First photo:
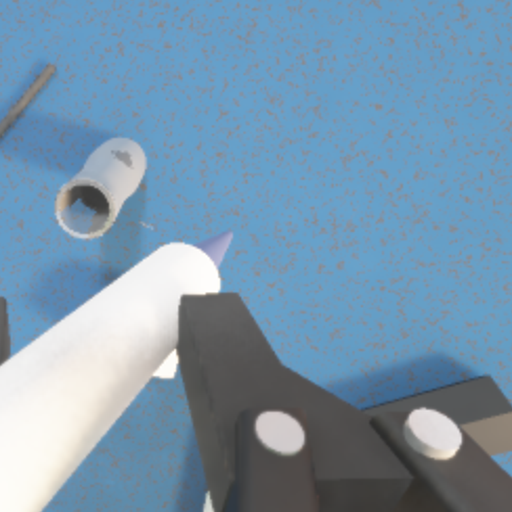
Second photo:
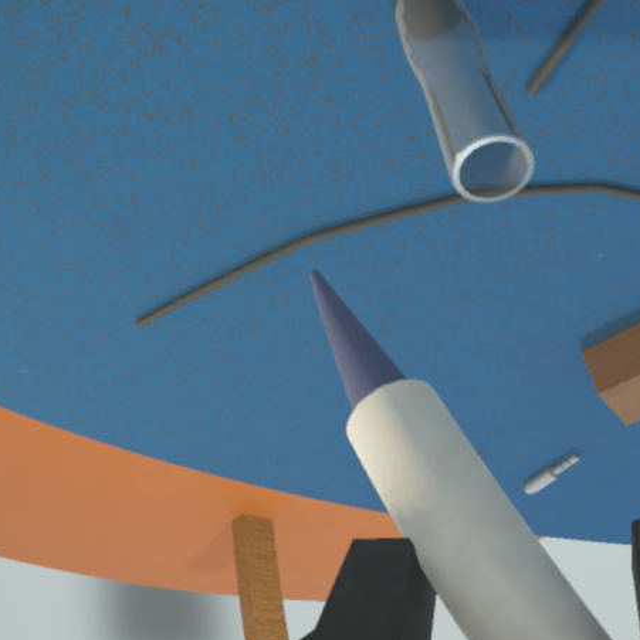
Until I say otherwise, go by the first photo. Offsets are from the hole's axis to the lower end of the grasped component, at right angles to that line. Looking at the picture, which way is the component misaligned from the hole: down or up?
Down

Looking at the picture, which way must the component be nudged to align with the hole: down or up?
Up

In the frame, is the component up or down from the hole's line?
It's down from the line in the frame.

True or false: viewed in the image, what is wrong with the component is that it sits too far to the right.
True

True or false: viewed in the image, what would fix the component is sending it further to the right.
False

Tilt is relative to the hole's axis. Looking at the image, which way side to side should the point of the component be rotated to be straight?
Left
